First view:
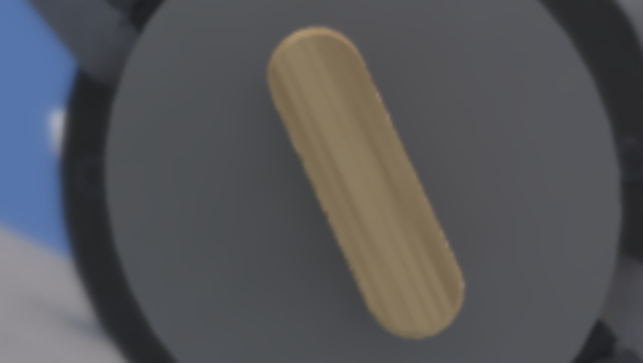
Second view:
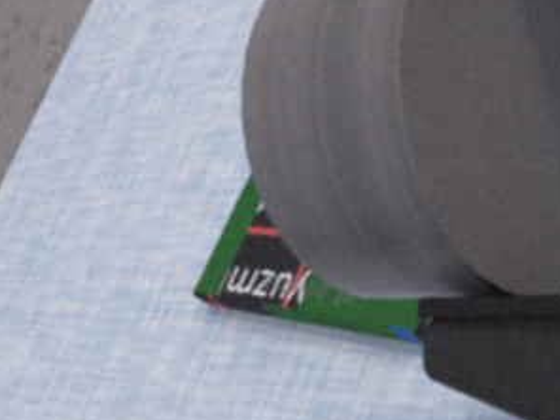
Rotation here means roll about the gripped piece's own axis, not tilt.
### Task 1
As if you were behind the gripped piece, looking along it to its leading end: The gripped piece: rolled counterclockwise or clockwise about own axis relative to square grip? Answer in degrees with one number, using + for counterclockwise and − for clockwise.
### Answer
14.6
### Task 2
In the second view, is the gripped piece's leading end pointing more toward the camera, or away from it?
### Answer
Away
